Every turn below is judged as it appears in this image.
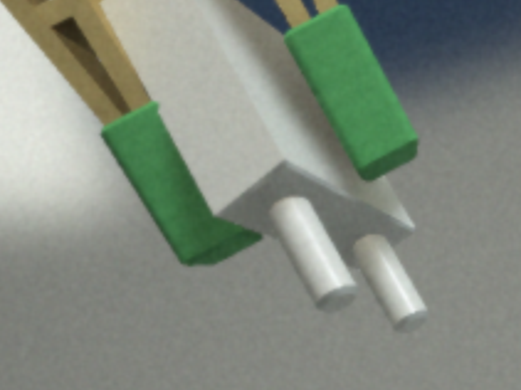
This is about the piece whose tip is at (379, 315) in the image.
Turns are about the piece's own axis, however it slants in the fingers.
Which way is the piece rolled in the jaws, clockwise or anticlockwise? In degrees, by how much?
anticlockwise, 17°

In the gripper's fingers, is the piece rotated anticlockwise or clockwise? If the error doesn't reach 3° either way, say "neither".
anticlockwise
